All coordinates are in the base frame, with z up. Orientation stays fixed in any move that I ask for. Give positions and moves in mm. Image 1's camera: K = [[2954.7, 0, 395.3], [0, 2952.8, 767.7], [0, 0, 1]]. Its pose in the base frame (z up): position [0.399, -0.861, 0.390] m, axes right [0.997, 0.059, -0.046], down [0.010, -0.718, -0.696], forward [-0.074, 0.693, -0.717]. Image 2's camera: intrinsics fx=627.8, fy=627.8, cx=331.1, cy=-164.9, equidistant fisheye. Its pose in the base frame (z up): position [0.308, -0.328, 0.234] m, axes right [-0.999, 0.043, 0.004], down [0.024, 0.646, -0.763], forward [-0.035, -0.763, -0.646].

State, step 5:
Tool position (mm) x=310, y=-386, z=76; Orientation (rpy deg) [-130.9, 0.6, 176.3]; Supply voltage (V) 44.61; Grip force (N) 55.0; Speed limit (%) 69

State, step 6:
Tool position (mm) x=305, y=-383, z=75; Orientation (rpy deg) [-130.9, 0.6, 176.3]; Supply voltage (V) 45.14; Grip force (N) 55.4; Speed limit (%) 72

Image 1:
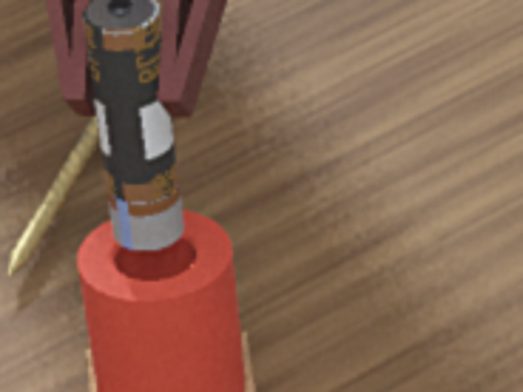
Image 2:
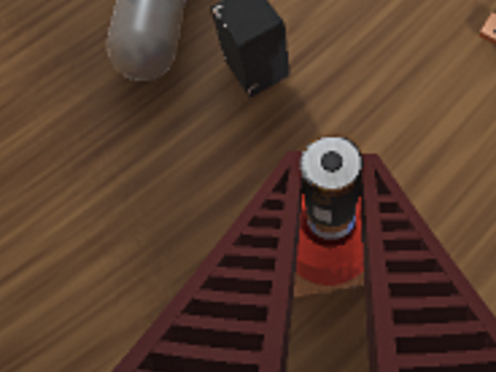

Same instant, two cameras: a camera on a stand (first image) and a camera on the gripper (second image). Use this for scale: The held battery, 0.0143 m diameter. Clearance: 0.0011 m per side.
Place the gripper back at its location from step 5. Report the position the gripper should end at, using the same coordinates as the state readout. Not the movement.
x=310, y=-386, z=76

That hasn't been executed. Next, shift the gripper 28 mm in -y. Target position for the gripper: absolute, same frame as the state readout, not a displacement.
x=305, y=-411, z=75

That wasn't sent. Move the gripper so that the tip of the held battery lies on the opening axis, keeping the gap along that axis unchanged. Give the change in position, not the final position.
x=1, y=0, z=0
